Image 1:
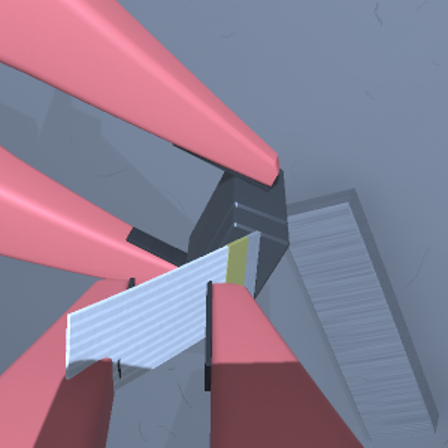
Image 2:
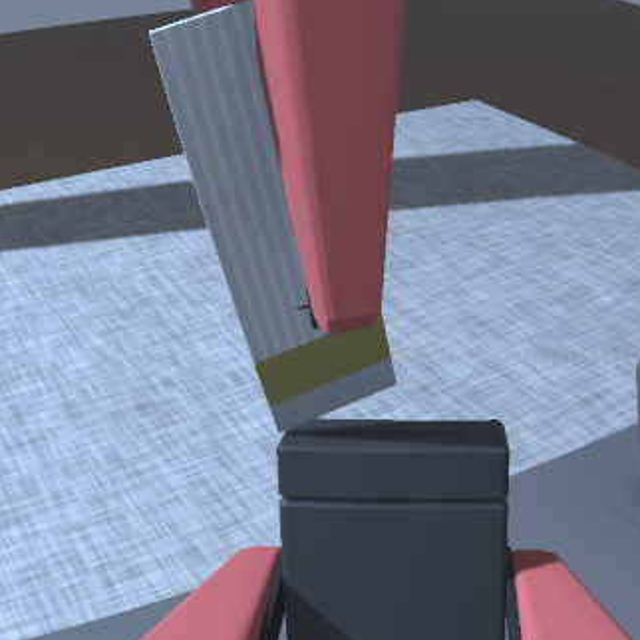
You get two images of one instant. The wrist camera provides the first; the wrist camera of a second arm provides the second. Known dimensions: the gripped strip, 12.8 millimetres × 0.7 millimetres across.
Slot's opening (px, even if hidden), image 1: [232, 282]
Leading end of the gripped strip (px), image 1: [254, 269]
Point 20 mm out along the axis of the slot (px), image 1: [229, 371]
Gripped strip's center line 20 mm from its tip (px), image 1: [186, 307]
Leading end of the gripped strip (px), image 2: [337, 406]
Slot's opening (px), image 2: [394, 433]
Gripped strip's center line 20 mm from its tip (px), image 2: [295, 255]
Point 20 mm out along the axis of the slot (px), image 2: [392, 231]
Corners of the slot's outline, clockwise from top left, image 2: [327, 430], [462, 431], [462, 435], [326, 433]
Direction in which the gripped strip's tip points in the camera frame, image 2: [0.11, 0.80, 0.59]
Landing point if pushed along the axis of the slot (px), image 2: [337, 428]
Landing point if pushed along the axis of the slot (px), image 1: [254, 260]
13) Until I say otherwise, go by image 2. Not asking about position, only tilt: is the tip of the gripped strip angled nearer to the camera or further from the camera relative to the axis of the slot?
Further
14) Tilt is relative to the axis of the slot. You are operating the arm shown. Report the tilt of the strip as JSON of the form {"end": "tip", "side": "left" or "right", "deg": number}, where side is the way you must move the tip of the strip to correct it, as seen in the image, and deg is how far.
{"end": "tip", "side": "left", "deg": 9}
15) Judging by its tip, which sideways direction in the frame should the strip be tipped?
Left
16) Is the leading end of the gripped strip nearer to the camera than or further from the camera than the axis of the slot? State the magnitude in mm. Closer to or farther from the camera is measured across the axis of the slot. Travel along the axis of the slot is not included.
Further, 1.6 mm
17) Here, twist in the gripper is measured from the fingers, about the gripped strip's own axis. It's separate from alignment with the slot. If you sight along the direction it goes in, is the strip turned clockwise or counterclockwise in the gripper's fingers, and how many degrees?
Clockwise, 4 degrees
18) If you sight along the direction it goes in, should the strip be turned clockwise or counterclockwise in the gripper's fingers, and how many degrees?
Counterclockwise, 4 degrees
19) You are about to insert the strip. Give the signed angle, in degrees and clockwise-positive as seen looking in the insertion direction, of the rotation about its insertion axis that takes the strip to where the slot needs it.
+24°
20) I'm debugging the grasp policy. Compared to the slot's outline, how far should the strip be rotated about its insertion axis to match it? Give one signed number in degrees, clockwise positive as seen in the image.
24°
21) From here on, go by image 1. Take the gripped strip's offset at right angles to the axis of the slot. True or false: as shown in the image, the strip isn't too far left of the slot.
True
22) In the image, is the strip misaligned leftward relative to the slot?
No
